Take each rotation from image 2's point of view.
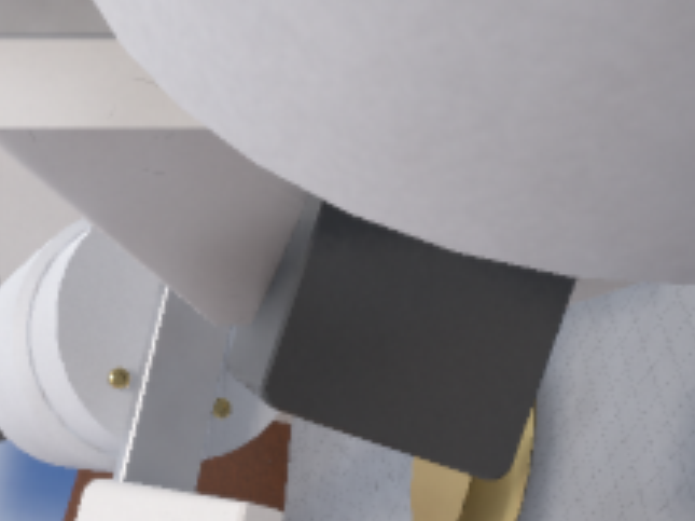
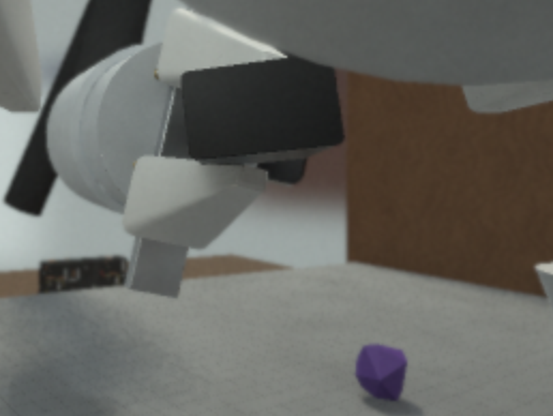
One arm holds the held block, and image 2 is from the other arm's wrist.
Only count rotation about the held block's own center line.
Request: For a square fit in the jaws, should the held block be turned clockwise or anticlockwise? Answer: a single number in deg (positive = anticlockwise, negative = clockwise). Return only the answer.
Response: -18.4
